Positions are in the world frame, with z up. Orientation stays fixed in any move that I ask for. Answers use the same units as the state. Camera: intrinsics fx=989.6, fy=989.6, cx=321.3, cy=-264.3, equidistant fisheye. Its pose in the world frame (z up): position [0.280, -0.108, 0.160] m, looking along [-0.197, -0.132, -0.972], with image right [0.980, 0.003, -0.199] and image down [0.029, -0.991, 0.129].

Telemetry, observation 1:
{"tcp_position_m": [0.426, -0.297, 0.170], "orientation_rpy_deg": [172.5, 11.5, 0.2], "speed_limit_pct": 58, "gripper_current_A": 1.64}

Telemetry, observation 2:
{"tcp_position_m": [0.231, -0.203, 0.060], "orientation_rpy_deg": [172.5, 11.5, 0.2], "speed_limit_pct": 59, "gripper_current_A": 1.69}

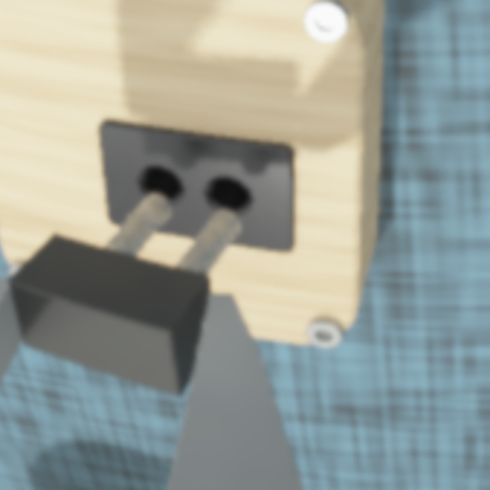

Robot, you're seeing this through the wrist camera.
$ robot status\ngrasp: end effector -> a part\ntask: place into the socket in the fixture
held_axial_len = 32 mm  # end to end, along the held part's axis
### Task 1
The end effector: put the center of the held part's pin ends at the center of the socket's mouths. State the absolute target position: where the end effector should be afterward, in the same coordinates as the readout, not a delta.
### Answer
[0.228, -0.206, 0.049]
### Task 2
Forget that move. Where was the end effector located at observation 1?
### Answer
[0.426, -0.297, 0.170]
